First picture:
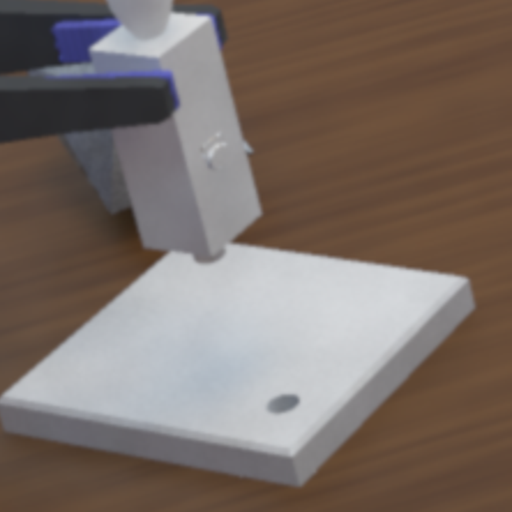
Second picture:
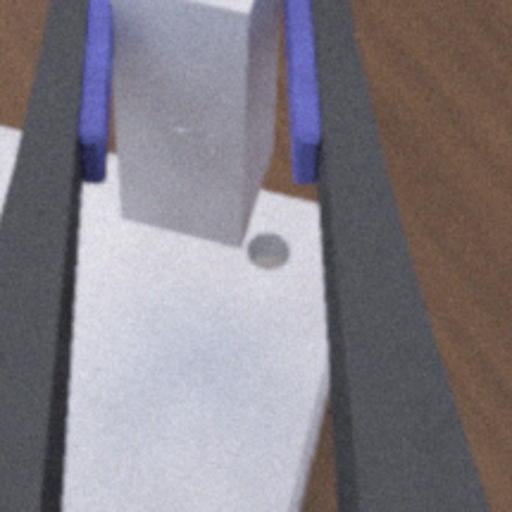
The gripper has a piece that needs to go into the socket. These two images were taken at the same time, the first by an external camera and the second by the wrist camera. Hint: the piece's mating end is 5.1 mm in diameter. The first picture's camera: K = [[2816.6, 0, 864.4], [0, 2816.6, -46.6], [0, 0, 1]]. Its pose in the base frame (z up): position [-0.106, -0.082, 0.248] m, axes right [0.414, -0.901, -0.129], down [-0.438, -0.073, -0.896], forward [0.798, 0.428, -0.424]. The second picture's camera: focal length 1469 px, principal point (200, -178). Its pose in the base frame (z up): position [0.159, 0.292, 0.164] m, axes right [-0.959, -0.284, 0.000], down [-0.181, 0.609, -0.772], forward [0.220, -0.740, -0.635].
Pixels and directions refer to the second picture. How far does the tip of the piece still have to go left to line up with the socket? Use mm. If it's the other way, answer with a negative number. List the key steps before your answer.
Bottom at (198, 210), socket at (268, 251)
Gap along the axis ≈ 22.4 mm
Pushed straight in, it lands at (198, 324)
Its miss has a component of 67.8 px left
Scale that way ≈ 8.18 px/mm
Offset = 67.8 / 8.18 = 8.3 mm
Answer: -8.3
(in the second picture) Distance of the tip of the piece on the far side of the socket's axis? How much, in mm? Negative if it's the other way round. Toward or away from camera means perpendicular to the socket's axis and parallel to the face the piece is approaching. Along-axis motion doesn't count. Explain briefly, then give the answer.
The second picture: bottom at (198, 210), socket at (268, 251)
The first picture: bottom at (210, 256), socket at (283, 403)
Let g be the gap along the axis, d the offset away from the second picture's camera, and s the offset to the right in the second picture
s ≈ -8.3 mm
In the second picture it looks 3.8 mm out along the axis: 0.57 g + 0.82 d + 0.03 s = 3.8
In the first picture it looks 25.6 mm out along the axis: 0.85 g - 0.25 d - 0.46 s = 25.6
Solving: g = 22.5 mm, d = -10.7 mm
Answer: -10.7
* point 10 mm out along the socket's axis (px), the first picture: (269, 351)
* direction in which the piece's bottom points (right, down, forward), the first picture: [0.13, 0.90, 0.42]
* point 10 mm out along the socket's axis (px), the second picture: (271, 202)
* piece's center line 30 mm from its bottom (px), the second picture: (198, 21)
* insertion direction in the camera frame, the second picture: [0.00, 0.77, 0.64]
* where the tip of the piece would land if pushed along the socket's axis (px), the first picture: (241, 374)
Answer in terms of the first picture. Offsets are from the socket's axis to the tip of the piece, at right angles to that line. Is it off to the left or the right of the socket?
left
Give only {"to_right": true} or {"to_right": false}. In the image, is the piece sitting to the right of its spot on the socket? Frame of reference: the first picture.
{"to_right": false}
